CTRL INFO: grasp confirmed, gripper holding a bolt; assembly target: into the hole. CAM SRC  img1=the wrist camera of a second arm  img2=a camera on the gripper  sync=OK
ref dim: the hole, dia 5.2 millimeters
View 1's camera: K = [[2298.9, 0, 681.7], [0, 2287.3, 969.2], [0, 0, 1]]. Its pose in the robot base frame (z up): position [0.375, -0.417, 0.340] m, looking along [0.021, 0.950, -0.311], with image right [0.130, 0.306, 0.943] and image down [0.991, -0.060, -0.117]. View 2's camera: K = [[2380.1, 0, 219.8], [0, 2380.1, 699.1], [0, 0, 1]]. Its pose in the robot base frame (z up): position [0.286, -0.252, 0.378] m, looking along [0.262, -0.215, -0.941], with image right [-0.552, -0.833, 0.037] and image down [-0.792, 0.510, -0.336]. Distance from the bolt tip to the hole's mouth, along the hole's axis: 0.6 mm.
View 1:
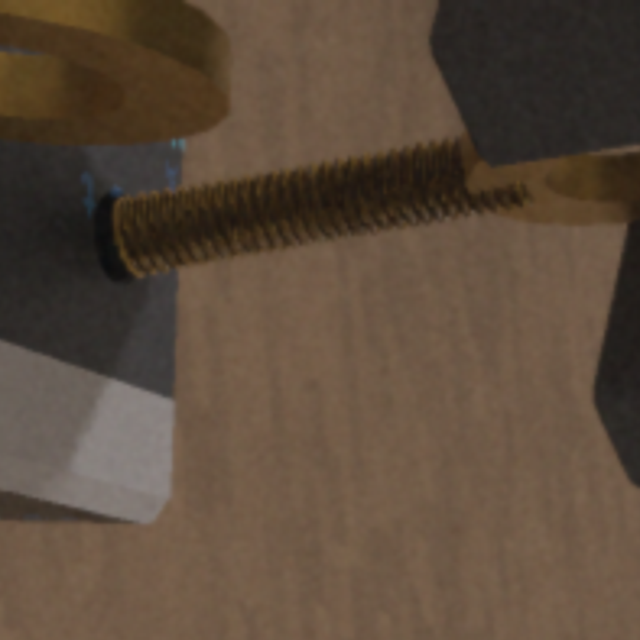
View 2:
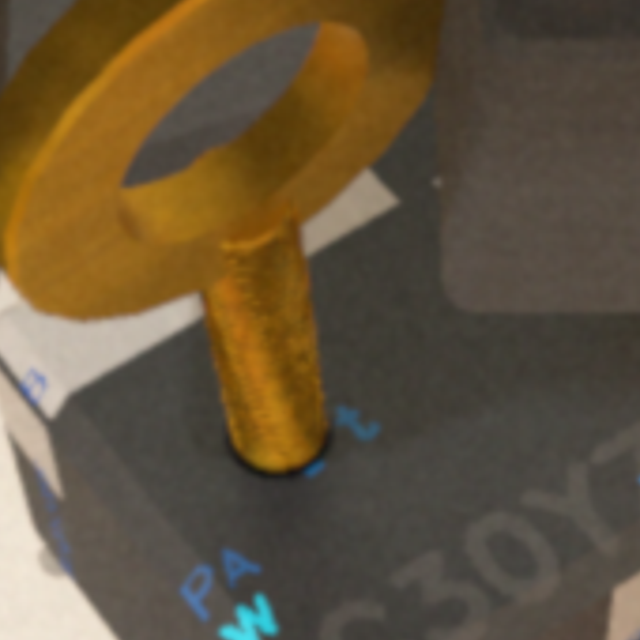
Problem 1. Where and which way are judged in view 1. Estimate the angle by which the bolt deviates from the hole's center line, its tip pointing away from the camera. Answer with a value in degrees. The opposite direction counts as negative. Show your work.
If it were straight, the bolt would be seen about 60° from end-on
It's seen about 70° from end-on
Its tail end leans 70 - 60 = 10° further from the camera, so its tip points nearer to the camera
Final answer: -10

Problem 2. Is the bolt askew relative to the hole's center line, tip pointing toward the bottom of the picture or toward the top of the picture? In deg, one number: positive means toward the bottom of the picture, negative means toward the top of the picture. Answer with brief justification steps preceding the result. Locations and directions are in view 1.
Tip at [126, 237]
30 mm back along its center line: [593, 152]
If it were straight, that would be at [578, 229]
The difference has a component of 77.3 px toward the top of the picture
At about 17.65 px/mm, that's 77.3 / 17.65 = 4.4 mm
Its tail end leans asin(4.4 / 30) = 8° that way, so its tip points toward the bottom of the picture
Final answer: 8
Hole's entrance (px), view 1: [118, 238]
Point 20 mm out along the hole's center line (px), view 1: [412, 232]
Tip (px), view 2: [279, 426]
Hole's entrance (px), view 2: [279, 433]
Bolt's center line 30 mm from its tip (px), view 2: [227, 143]
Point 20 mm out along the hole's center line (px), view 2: [252, 174]
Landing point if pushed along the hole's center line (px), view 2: [279, 433]
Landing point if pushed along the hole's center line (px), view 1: [118, 237]
